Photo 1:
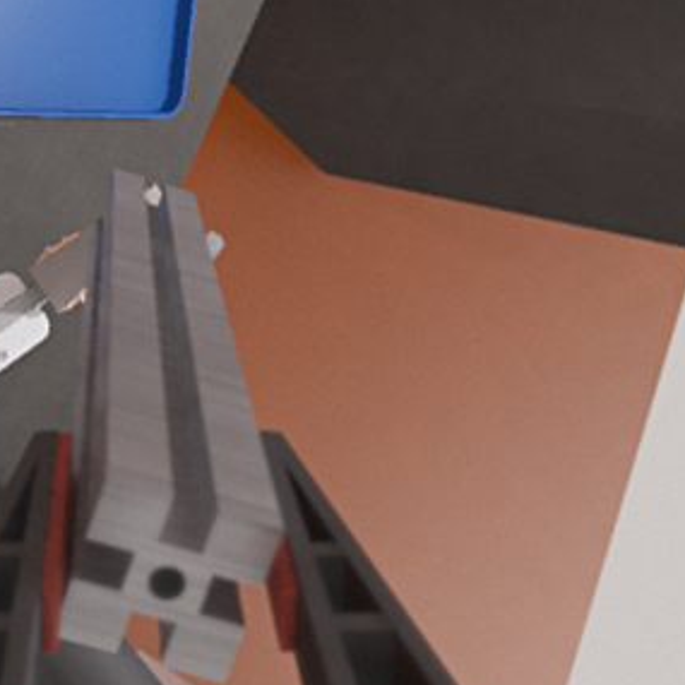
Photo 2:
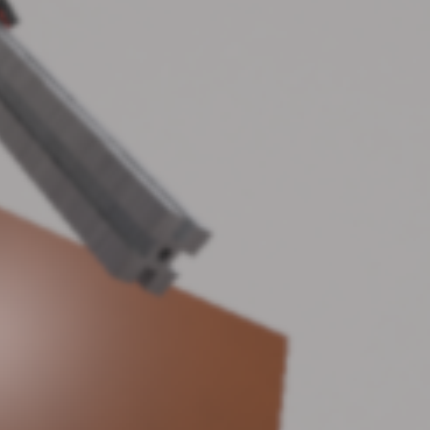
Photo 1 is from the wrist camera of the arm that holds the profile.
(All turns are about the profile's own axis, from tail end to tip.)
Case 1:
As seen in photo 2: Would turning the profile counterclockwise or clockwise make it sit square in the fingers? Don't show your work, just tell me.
clockwise
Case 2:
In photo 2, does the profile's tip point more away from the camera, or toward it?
toward
